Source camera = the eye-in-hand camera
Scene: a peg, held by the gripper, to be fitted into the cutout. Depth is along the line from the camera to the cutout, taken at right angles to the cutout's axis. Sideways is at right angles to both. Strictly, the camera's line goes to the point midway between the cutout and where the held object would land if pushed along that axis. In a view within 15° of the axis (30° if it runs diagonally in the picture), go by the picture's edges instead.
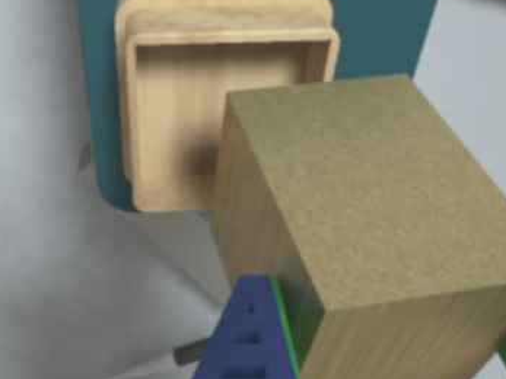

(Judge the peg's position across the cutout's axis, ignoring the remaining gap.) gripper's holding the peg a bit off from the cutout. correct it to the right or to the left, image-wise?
to the left
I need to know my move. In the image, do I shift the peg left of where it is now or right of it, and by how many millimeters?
Left of it, 11 mm
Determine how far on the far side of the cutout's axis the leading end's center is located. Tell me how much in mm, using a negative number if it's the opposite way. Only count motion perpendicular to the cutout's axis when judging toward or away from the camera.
7
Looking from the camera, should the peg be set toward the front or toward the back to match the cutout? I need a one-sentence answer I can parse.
It should be set toward the front.
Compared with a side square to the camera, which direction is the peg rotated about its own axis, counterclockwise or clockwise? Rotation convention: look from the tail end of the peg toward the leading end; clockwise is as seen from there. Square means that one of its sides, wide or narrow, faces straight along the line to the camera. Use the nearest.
Clockwise
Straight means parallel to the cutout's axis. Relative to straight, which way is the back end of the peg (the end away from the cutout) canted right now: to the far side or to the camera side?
Far side
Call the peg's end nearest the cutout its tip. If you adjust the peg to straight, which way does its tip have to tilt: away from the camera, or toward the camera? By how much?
Away from the camera, 11 degrees
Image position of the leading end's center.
[298, 158]
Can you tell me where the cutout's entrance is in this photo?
[226, 132]
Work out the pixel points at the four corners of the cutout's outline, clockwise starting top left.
[134, 44], [331, 39], [299, 202], [141, 207]
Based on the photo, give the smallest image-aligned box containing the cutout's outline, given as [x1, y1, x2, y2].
[134, 39, 331, 207]
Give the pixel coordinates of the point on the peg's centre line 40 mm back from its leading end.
[387, 329]
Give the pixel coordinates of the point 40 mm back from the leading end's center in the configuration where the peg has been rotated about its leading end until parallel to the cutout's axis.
[359, 309]
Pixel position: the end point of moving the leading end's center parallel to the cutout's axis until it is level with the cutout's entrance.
[291, 141]
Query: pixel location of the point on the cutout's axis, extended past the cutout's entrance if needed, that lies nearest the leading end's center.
[230, 149]
